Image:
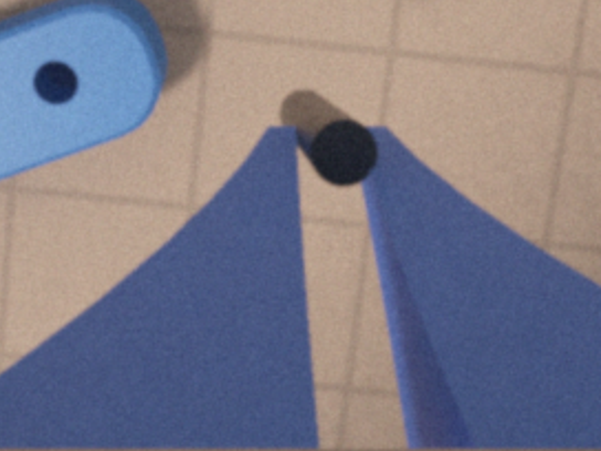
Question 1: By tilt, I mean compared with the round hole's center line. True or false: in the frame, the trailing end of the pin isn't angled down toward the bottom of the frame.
True
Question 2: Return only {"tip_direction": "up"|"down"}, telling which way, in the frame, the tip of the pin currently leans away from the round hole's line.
{"tip_direction": "down"}
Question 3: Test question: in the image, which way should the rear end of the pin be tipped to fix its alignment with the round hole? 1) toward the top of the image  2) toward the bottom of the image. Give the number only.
2
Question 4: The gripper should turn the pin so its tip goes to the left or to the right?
So the tip goes to the right.
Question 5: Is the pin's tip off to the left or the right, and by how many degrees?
The left, 3.3°
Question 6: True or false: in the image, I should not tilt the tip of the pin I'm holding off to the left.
True
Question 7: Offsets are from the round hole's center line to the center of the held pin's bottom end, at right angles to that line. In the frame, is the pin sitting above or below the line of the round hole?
Above
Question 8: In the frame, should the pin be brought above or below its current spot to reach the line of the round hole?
Below
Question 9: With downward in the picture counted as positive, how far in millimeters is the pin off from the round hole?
-1 mm
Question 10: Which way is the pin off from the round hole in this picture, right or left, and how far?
Right, 37 mm
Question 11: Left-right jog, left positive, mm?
37 mm
